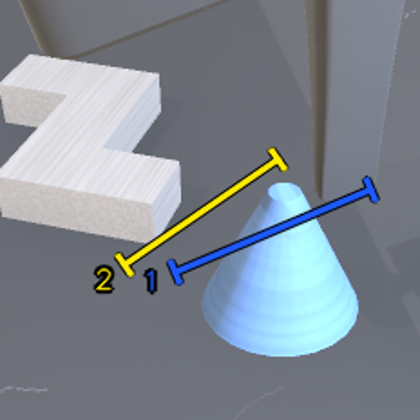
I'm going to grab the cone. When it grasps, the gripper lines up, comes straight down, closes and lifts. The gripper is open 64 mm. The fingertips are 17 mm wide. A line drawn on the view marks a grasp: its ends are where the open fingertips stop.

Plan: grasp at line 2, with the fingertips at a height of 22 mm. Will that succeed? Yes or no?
No
